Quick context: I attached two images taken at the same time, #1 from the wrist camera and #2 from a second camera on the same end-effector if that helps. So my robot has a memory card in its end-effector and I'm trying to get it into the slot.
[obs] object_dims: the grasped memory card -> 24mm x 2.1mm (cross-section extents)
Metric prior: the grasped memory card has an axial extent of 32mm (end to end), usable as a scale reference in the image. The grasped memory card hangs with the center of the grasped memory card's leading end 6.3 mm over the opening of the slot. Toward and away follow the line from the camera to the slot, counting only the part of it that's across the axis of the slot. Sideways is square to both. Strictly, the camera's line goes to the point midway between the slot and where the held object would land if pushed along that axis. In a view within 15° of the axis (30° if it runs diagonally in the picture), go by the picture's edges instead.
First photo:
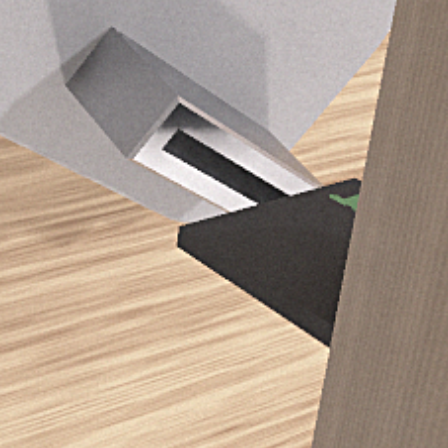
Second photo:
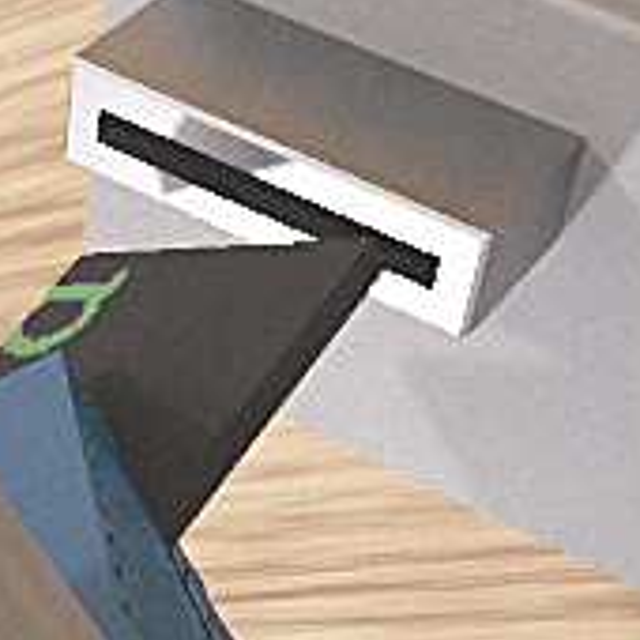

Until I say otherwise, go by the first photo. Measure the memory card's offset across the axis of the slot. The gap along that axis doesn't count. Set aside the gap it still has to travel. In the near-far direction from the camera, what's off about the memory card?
It's too near the camera.
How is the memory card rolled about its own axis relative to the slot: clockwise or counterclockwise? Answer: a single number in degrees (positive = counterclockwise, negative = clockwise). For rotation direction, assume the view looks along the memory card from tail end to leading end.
+32
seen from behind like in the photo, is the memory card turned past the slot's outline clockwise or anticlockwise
anticlockwise
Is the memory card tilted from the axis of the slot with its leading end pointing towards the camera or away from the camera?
Away
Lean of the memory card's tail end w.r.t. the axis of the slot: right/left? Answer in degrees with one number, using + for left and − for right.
-13
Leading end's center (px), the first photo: (269, 209)
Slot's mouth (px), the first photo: (240, 180)
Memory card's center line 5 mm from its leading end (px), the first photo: (305, 229)
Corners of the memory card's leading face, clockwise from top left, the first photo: (177, 225), (353, 176), (350, 194), (175, 245)
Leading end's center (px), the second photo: (226, 257)
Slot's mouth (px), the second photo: (261, 197)
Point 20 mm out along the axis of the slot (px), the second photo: (79, 355)
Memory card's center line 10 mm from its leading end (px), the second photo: (135, 368)
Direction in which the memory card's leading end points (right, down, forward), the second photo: [0.56, -0.68, 0.47]
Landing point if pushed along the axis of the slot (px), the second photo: (279, 210)
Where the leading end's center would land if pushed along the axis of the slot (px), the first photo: (236, 173)
